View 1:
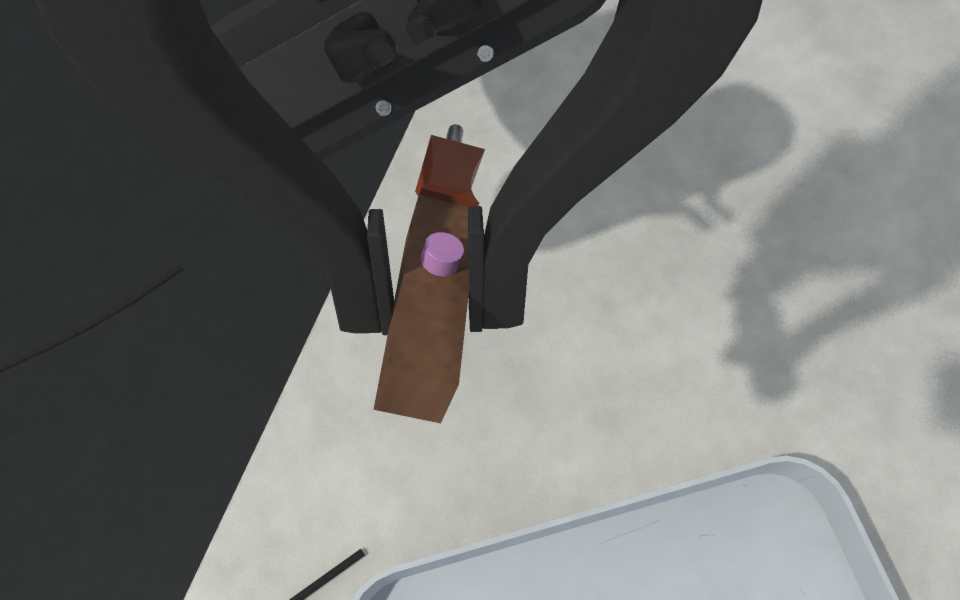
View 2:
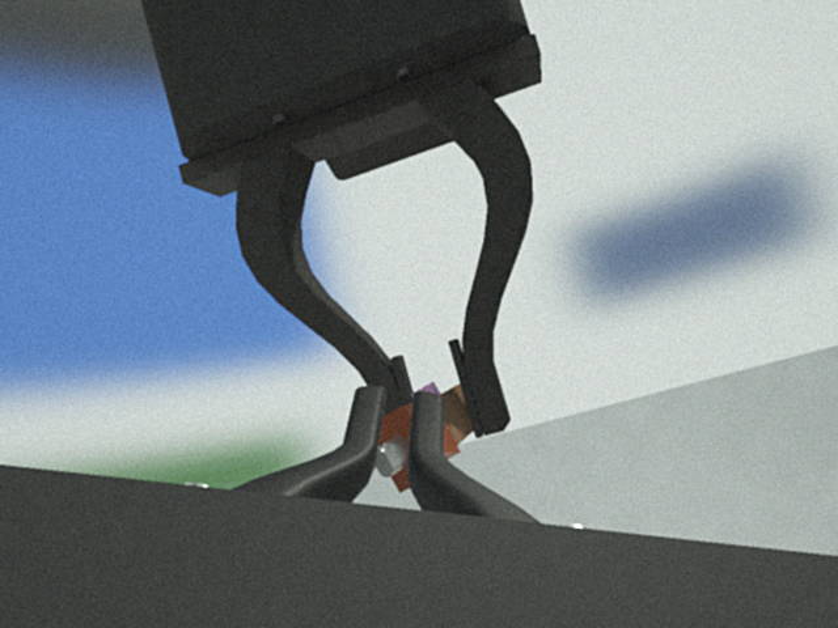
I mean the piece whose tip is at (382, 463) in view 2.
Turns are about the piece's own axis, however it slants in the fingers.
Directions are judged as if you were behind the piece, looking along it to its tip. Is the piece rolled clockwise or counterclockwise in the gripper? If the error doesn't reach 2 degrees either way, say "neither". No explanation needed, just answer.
Clockwise
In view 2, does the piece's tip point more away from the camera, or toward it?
Toward
